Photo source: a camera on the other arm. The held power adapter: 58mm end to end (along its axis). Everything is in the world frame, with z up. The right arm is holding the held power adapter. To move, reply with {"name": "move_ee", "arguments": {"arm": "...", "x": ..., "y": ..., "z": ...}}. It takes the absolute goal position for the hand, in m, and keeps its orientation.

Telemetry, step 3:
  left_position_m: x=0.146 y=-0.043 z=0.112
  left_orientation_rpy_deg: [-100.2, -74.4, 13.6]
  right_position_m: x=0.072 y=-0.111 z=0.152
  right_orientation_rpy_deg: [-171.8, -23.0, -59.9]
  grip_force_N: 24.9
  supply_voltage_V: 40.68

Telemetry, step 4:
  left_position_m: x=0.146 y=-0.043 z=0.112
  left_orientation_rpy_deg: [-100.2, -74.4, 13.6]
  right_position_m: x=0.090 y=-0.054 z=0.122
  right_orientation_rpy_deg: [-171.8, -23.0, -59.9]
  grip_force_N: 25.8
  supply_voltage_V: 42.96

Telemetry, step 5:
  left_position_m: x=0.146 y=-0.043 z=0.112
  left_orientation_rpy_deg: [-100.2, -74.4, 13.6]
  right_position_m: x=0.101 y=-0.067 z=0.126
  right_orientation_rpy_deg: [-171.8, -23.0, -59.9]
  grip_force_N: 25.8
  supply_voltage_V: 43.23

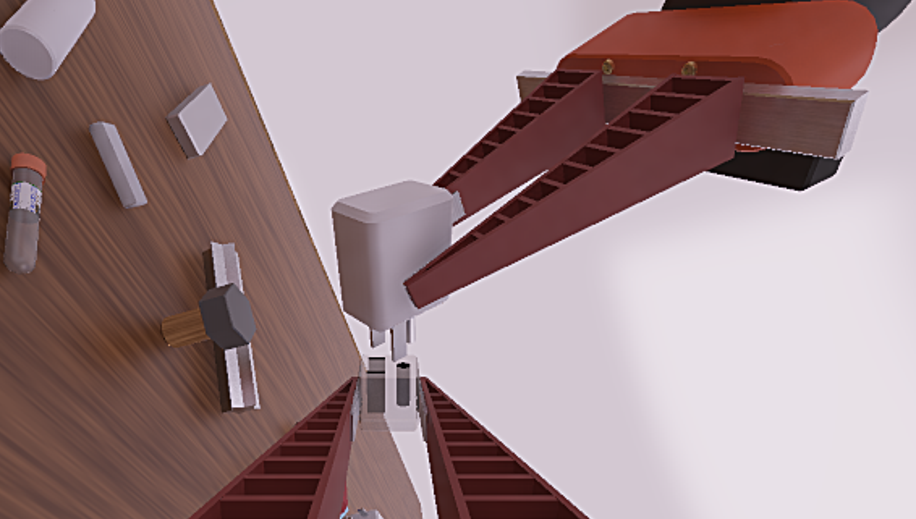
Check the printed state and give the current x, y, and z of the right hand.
x=0.101 y=-0.067 z=0.126
